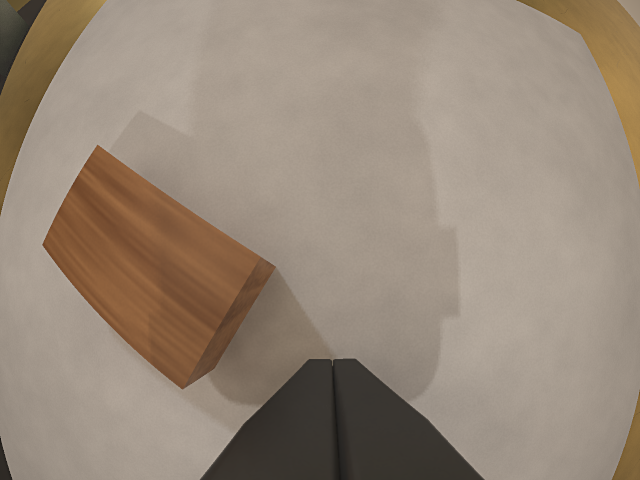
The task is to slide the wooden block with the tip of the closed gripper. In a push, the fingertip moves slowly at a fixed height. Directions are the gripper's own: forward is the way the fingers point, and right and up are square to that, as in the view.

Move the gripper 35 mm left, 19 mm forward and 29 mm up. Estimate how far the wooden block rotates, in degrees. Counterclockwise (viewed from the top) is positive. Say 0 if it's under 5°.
6

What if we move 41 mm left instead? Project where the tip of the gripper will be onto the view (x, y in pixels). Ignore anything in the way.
(205, 361)
